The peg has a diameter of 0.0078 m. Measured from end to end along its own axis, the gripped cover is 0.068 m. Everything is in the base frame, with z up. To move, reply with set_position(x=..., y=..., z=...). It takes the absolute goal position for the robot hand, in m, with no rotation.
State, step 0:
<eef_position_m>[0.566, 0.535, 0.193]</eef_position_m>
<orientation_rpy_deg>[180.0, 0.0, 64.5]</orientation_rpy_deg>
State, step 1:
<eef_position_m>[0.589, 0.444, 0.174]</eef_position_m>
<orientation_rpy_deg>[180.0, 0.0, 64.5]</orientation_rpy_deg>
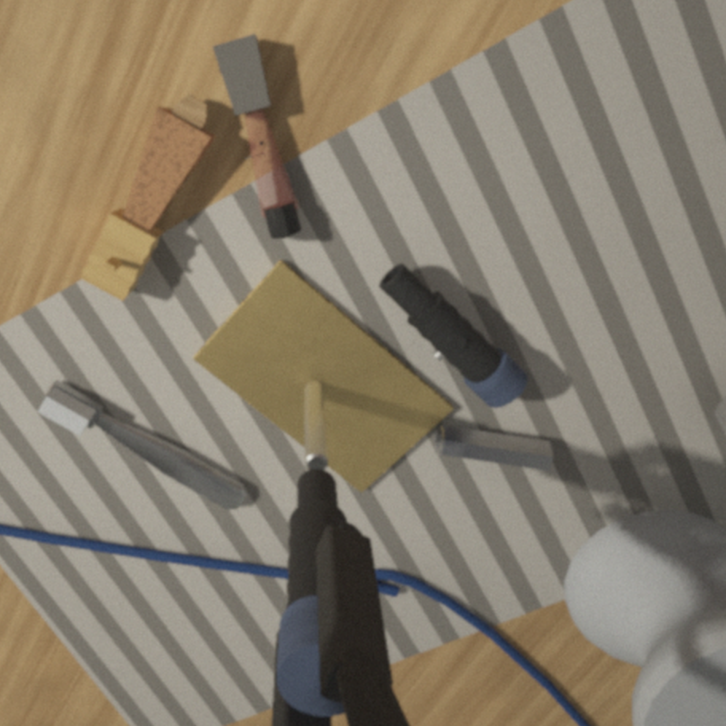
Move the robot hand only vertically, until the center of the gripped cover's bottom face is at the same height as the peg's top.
set_position(x=0.589, y=0.444, z=0.167)
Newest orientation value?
[180.0, 0.0, 64.5]
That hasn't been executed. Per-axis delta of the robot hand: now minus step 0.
[0.023, -0.091, -0.019]
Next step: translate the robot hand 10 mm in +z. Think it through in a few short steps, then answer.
Now at [0.589, 0.444, 0.174]
Move by [0.000, 0.000, 0.010]
x: 0.589 + 0.000 = 0.589
y: 0.444 + 0.000 = 0.444
z: 0.174 + 0.010 = 0.184
So: set_position(x=0.589, y=0.444, z=0.184)
